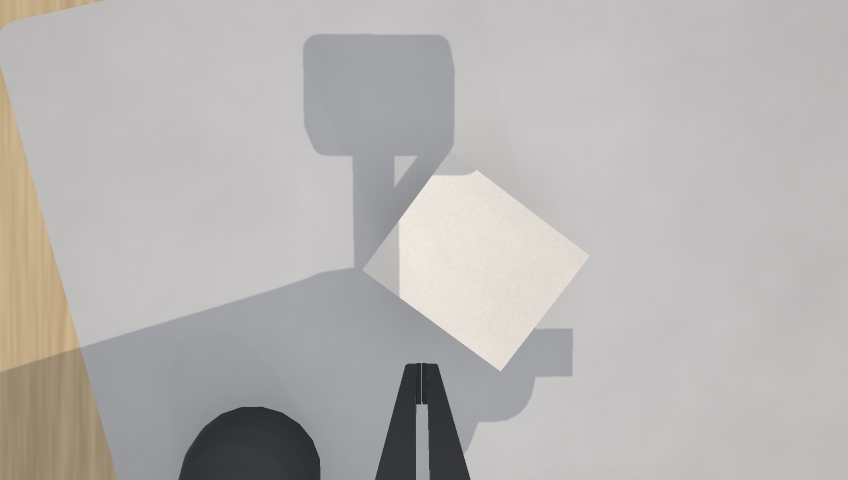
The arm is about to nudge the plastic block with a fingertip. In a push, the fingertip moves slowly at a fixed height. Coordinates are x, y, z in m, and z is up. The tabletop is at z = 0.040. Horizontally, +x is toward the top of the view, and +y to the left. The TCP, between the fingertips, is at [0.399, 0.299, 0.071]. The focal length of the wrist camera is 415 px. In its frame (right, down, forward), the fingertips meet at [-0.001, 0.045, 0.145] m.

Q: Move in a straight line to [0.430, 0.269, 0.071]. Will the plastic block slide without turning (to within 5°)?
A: No.

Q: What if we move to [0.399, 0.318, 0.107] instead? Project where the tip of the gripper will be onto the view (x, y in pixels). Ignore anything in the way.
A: [349, 420]

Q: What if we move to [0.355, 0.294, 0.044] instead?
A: [434, 446]
